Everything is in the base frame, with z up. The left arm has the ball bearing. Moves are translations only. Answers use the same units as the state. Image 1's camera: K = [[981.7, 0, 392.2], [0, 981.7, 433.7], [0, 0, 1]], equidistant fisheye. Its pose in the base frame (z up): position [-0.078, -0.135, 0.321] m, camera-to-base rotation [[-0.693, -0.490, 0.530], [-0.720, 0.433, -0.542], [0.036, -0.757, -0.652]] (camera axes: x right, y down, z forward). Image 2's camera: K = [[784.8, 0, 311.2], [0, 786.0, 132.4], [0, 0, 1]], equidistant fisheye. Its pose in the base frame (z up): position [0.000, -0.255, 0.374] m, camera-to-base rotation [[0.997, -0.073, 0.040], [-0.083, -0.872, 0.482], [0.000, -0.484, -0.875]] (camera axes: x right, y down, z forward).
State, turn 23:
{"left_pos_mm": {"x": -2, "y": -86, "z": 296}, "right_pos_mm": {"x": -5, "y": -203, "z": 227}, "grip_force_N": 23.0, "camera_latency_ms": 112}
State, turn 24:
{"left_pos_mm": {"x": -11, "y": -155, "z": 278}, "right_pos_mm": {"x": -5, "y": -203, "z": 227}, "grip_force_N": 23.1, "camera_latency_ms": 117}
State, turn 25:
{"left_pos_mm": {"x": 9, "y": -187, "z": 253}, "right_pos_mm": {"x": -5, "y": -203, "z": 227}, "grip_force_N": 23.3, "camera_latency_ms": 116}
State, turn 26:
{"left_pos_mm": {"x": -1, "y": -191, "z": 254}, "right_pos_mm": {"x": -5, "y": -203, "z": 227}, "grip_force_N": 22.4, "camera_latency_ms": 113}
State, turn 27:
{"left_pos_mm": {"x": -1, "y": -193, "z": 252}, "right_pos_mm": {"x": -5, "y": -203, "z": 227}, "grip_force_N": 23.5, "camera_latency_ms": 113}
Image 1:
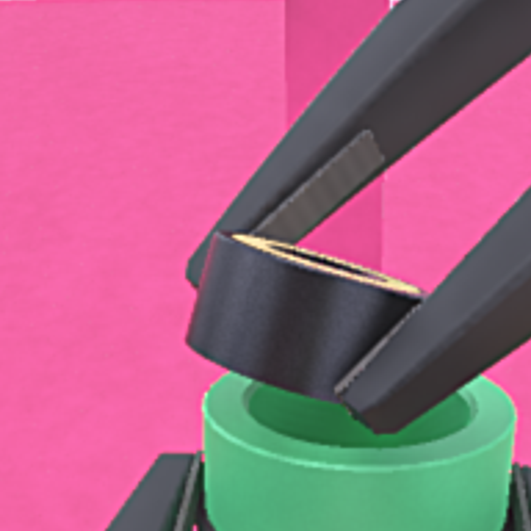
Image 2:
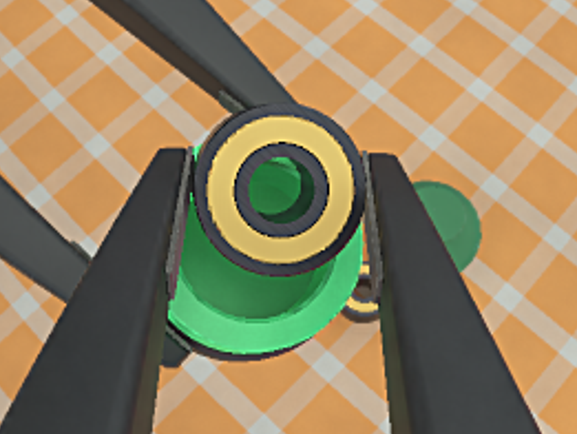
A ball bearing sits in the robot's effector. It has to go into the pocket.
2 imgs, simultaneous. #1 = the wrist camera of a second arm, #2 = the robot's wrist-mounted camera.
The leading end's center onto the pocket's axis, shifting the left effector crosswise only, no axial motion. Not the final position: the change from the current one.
{"x": -3, "y": -9, "z": -1}

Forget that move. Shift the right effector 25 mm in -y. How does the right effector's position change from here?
{"x": 0, "y": -25, "z": 0}
